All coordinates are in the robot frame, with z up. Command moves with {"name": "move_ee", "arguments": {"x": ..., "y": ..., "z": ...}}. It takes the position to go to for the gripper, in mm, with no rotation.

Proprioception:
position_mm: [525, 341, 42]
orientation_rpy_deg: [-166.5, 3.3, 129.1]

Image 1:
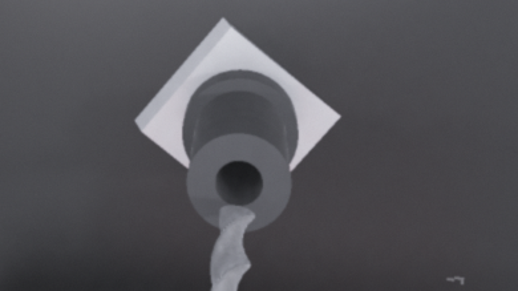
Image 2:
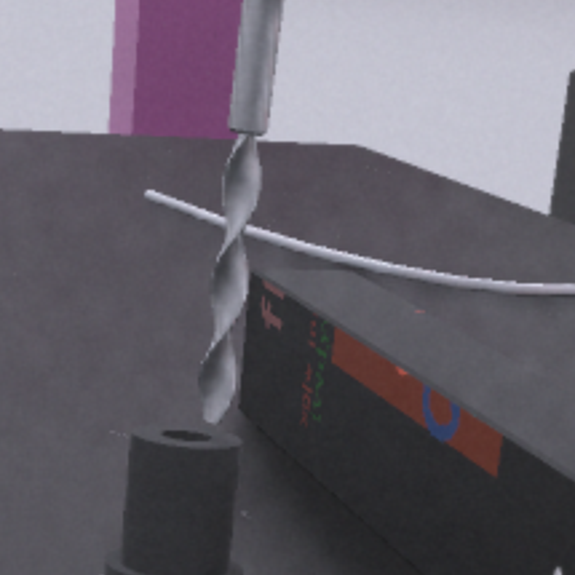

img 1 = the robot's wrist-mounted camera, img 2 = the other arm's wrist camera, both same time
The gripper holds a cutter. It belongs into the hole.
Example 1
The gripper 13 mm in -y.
{"name": "move_ee", "arguments": {"x": 525, "y": 328, "z": 42}}
